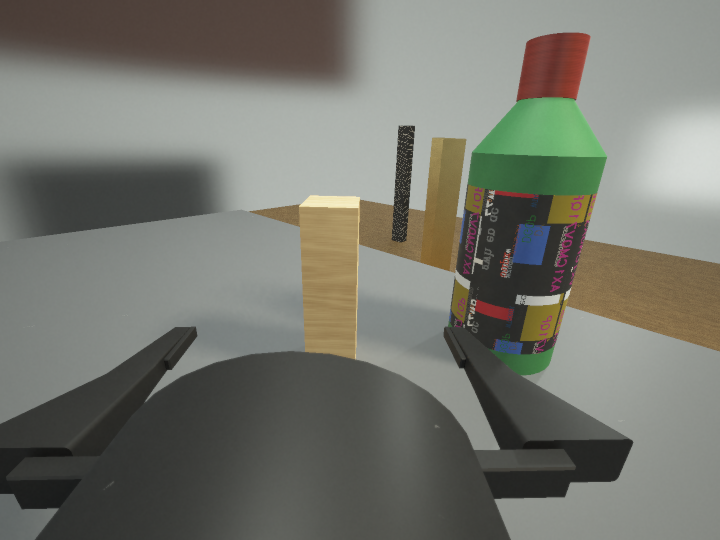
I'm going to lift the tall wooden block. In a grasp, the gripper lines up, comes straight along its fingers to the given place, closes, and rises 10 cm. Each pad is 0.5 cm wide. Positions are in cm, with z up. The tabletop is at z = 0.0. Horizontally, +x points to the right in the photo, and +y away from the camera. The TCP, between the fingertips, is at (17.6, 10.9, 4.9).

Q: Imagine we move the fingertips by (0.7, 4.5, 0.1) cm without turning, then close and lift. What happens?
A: It's held firmly, and lifts cleanly.

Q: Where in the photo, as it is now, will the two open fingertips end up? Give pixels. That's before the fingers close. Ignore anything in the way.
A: (246, 286) and (437, 287)

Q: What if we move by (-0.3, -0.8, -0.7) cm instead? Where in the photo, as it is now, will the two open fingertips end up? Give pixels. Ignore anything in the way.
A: (184, 355) and (439, 354)

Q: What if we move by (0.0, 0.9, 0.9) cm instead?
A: (202, 303) and (440, 304)

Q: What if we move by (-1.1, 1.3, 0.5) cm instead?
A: (184, 305) and (415, 306)

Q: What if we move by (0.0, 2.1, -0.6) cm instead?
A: (218, 317) and (432, 318)
